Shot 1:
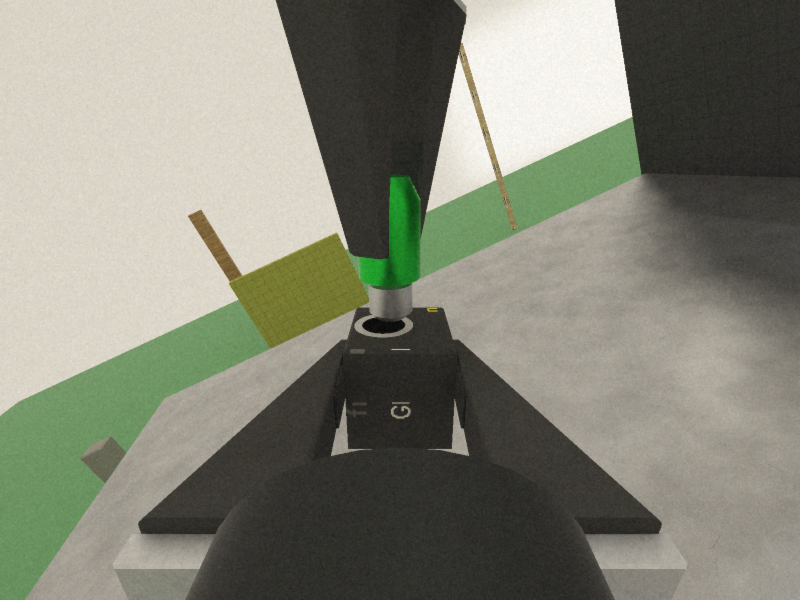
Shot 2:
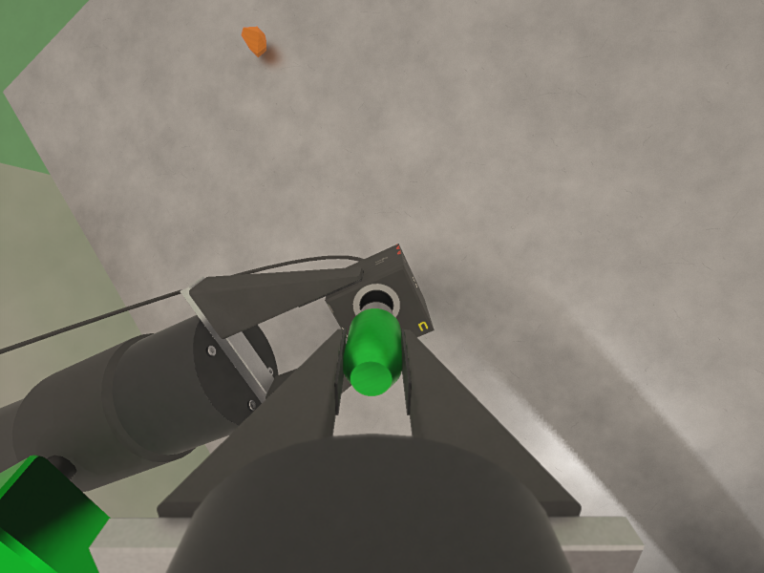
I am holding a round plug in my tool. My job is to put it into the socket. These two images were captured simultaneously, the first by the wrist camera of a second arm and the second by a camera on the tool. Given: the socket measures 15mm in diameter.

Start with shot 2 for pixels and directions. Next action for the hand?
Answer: Tilt the round plug's tail end 2° right, pivoting on its tip. Shift the round plug 3 mm closer to the camera. Then slide it straight in.
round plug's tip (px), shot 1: (391, 315)
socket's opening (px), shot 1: (383, 324)
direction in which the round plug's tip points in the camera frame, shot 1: [0.02, 0.93, 0.37]
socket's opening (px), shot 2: (376, 305)
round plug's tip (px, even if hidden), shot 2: (376, 315)
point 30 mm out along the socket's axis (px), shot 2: (376, 340)
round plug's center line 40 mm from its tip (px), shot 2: (371, 370)
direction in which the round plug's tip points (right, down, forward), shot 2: [0.02, -0.37, 0.93]
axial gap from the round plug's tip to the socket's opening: 4 mm
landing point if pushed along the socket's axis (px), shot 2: (376, 311)
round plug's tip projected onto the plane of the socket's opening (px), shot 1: (391, 326)
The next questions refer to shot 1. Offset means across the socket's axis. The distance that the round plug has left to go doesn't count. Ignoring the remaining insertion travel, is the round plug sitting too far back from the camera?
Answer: No.
